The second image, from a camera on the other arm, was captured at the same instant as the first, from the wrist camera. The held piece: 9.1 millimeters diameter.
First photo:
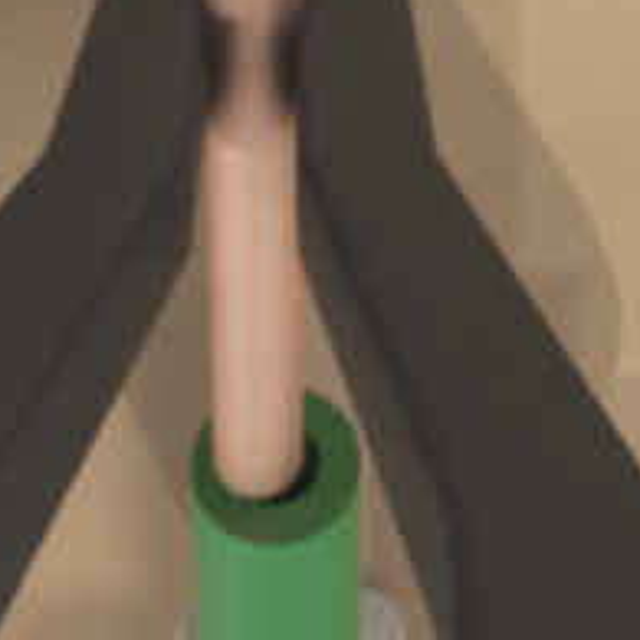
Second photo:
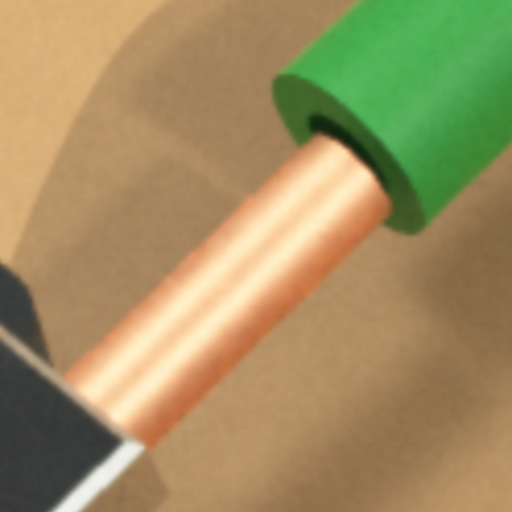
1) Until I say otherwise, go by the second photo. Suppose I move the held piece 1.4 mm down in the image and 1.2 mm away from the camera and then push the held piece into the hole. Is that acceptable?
Not yet. That move goes the wrong way. Swing the held piece's tail end 3 degrees towards the camera, pivoting on its tip. Shift the held piece 1.4 mm up in the image and 1.2 mm away from the camera. Then slide it straight in.
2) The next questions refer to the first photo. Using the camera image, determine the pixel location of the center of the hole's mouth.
(276, 461)
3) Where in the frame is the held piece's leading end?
(258, 455)
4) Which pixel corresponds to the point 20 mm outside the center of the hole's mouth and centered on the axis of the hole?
(272, 323)
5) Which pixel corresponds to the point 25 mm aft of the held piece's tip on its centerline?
(256, 269)
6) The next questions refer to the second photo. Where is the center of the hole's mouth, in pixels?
(347, 156)
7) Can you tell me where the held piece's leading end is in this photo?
(352, 175)
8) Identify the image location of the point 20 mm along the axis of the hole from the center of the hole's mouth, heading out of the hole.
(183, 311)
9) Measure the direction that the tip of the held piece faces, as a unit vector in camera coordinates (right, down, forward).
[0.65, -0.71, 0.25]
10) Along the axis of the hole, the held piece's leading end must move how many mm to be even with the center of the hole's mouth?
1.3 mm
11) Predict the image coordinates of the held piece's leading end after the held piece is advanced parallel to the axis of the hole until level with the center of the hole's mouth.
(362, 165)
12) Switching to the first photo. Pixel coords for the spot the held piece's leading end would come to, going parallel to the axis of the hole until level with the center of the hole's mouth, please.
(258, 464)
